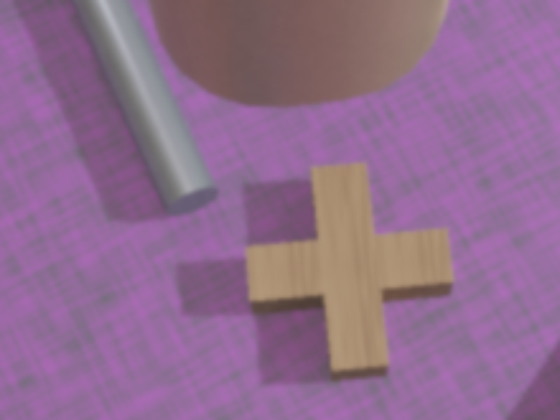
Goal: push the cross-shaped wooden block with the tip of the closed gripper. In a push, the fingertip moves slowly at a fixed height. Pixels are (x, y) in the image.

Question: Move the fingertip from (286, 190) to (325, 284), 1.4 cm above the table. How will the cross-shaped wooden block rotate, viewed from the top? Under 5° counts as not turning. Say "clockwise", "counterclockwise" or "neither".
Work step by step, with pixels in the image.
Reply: In the image, it goes mostly down.
The center of mass is at (348, 272). Projected to the push's height, it's at (349, 268).
The push's line passes left of the center of mass.
Pushing down, left of the center of mass, turns it counterclockwise.
Answer: counterclockwise
